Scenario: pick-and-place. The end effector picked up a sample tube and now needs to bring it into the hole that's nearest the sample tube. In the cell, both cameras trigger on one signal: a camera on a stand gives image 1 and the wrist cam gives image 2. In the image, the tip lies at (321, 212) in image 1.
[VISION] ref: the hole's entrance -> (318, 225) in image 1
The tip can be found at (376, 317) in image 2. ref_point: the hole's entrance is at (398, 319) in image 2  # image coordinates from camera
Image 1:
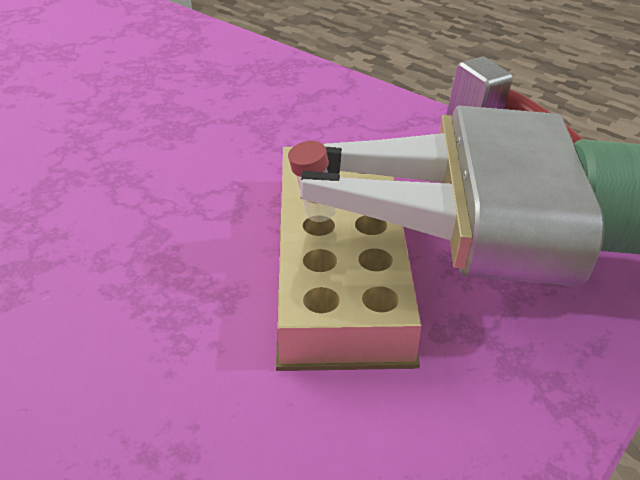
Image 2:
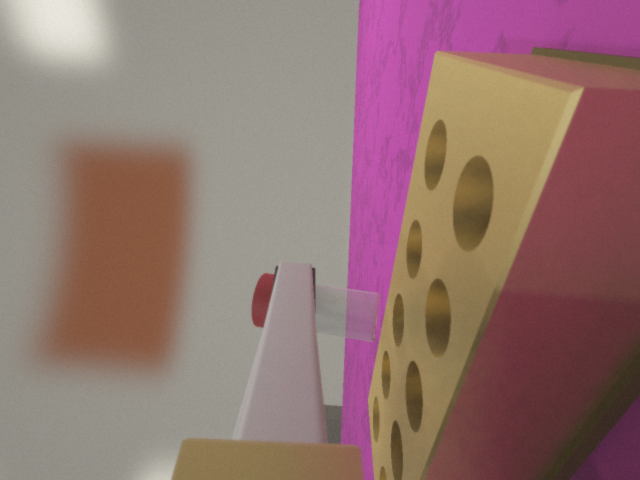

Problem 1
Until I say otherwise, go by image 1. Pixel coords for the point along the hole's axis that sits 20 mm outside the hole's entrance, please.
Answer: (318, 198)
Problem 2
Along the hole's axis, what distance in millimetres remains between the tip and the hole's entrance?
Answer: 8.0 mm
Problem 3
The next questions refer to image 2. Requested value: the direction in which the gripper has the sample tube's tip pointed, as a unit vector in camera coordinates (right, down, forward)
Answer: [0.97, 0.11, -0.23]
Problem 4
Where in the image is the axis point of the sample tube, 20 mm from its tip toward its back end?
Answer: (322, 309)
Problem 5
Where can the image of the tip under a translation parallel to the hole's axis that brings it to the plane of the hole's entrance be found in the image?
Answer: (399, 319)
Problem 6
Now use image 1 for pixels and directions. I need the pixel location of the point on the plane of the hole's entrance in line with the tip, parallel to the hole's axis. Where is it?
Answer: (321, 223)
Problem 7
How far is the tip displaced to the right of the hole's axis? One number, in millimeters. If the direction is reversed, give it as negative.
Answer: 1.4
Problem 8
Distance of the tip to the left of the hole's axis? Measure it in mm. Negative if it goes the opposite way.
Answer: -1.4
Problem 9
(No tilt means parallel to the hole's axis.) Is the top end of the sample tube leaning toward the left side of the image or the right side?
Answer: Left side
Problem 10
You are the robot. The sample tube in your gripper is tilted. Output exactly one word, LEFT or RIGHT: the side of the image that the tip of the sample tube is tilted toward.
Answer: RIGHT
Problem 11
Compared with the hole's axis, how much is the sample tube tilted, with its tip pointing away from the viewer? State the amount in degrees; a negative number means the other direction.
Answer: 4
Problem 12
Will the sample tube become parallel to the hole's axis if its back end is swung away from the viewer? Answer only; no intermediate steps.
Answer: yes
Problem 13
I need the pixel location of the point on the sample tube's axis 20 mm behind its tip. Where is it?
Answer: (314, 186)
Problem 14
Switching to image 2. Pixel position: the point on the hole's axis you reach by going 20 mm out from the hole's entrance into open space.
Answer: (343, 315)
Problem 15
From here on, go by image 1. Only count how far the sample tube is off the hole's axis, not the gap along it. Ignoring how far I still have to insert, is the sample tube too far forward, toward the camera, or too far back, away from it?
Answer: It's too far back.
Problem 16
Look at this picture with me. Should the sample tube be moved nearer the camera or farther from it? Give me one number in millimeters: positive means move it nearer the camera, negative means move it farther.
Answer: +1.8 mm
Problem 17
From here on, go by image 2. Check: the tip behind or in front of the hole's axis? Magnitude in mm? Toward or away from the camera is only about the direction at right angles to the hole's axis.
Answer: 2.3 mm in front
